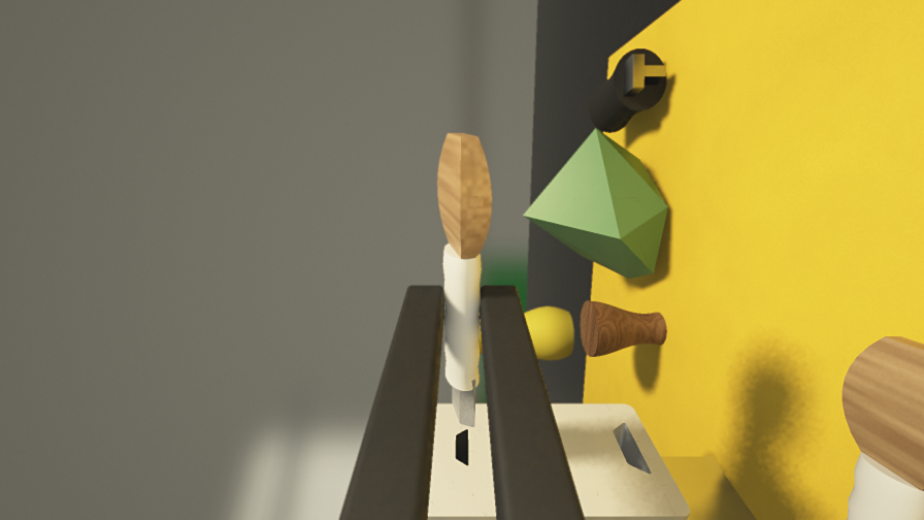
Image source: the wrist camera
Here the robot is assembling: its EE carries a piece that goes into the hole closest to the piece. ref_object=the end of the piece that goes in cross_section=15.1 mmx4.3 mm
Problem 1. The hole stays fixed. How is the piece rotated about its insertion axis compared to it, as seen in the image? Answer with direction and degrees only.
counterclockwise 16 degrees
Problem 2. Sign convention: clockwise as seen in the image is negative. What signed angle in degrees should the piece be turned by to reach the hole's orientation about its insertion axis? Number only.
-16
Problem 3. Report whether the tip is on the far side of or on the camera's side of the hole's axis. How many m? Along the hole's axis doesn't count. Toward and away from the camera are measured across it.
camera's side, 0.001 m
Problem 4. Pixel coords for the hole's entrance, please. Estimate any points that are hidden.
(462, 446)
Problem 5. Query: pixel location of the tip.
(461, 412)
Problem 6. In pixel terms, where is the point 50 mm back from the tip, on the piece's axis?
(461, 271)
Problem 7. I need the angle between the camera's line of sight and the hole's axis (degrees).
42°
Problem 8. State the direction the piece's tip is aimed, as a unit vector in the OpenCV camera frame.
[0.00, 0.93, 0.37]
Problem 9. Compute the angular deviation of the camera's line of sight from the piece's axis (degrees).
47°
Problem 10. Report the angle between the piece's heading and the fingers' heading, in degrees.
90°
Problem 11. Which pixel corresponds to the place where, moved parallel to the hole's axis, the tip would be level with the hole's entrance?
(461, 449)
